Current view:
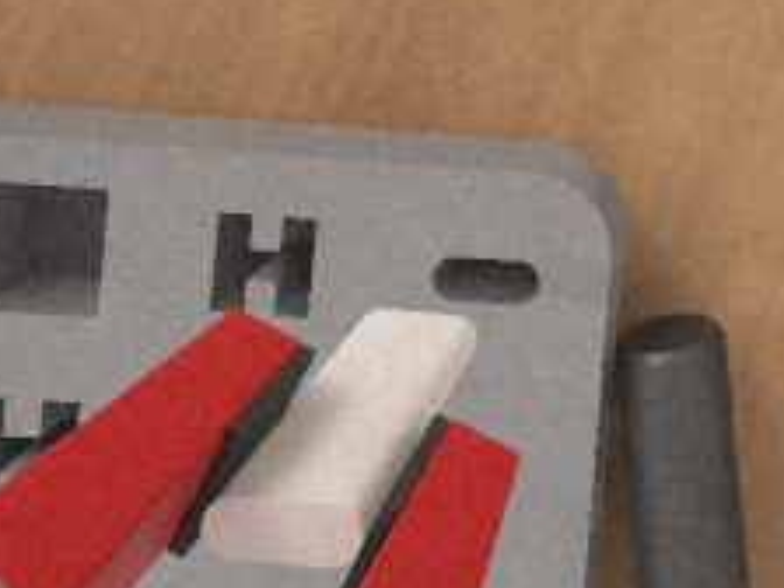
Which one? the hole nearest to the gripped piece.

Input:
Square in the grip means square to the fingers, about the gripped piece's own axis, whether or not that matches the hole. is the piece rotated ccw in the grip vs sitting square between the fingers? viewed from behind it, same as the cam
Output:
yes

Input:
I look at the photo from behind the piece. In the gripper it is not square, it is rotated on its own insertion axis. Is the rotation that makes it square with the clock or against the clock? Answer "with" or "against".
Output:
with

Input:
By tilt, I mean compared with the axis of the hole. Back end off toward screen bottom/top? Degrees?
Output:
Toward screen bottom, 2°

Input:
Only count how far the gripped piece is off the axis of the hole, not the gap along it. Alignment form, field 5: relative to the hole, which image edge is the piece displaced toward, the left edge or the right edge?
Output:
Left edge

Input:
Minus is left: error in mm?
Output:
-3.4 mm
